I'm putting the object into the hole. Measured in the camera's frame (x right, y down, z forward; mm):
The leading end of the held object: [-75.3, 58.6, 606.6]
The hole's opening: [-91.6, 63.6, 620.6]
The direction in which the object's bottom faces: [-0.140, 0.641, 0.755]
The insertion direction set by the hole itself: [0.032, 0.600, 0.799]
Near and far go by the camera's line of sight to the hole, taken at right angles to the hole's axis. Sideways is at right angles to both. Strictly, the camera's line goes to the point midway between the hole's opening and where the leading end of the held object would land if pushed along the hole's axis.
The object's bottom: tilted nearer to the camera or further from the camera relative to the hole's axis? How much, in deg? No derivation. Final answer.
0°

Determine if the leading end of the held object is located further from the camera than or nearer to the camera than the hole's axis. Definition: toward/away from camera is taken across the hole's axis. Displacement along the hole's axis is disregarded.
nearer

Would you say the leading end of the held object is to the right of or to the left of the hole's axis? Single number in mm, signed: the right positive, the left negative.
14.6

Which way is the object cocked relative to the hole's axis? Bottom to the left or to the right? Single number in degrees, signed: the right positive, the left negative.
-10
